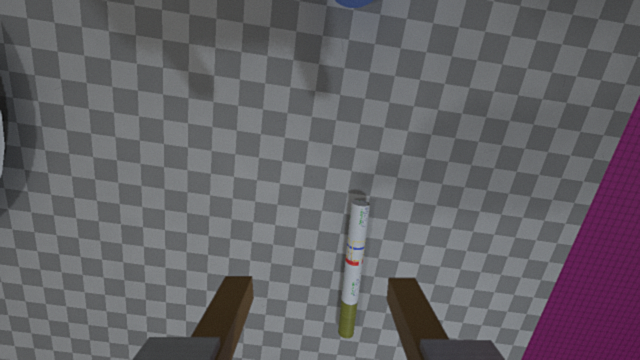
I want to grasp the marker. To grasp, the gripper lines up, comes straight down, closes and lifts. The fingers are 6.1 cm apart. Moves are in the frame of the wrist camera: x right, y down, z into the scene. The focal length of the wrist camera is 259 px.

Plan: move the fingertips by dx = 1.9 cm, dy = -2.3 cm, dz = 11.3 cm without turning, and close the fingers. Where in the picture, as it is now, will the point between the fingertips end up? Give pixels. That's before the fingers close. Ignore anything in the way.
(341, 209)

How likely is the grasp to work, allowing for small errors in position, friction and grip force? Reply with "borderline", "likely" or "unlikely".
likely

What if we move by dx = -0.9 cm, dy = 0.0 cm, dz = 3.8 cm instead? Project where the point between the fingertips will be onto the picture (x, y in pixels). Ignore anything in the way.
(304, 260)

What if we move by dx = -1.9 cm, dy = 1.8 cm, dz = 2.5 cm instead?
(286, 299)

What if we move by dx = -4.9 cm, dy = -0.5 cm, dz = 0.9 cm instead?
(221, 267)

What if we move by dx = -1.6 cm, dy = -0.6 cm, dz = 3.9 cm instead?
(294, 249)

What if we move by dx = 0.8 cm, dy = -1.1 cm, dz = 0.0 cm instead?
(338, 261)

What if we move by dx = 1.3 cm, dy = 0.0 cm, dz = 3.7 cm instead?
(342, 261)

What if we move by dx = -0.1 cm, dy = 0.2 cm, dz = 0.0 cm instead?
(319, 290)

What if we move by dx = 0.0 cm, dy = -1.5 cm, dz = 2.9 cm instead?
(320, 239)
